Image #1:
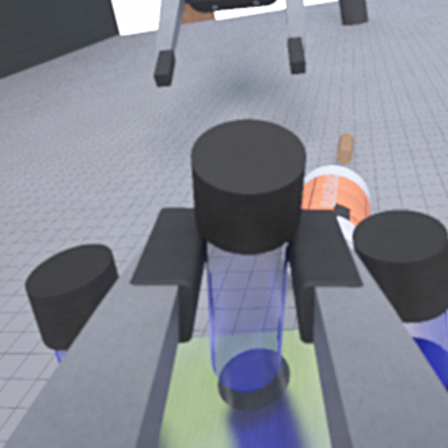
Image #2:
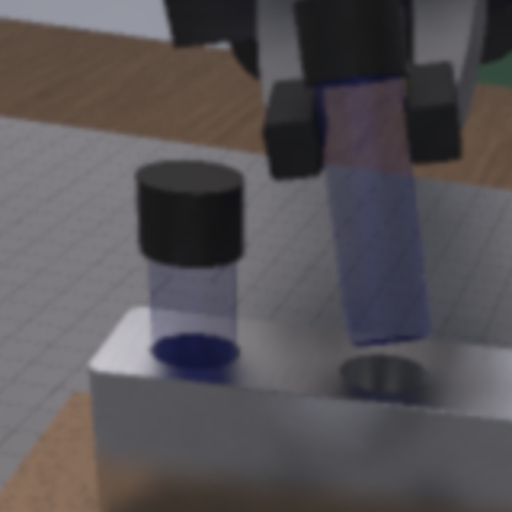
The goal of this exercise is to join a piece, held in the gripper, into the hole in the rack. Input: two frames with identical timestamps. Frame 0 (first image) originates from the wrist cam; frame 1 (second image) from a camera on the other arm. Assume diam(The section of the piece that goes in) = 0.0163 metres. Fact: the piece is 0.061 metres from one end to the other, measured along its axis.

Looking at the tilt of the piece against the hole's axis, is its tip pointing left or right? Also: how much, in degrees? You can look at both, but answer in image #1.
Left, 7 deg
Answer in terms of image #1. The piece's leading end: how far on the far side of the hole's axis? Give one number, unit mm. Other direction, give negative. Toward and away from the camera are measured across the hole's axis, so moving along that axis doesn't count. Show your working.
Image #1: tip at (245, 356), hole at (253, 377)
Image #2: tip at (390, 340), hole at (384, 372)
Let g be the gap along the axis, d the offset away from image #1's camera, and s the offset to the right in image #1
s ≈ -0.8 mm
In image #1 it looks 4.4 mm out along the axis: 0.72 g + 0.7 d = 4.4
In image #2 it looks 6.0 mm out along the axis: 0.91 g - 0.4 d - 0.07 s = 6.0
Solving: g = 6.4 mm, d = -0.3 mm
=> -0.3
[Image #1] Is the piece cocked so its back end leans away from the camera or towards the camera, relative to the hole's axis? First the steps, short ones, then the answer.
If it were straight, the piece would be seen about 48° from end-on
It's seen about 29° from end-on
Its back end leans 48 - 29 = 19° towards the camera, so its tip points away from the camera
=> Towards
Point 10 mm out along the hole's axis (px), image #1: (246, 341)
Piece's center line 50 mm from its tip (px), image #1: (248, 199)
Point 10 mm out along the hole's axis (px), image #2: (387, 323)
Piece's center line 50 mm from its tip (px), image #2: (354, 62)
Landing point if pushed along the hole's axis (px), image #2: (388, 371)
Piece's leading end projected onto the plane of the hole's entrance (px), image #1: (250, 379)
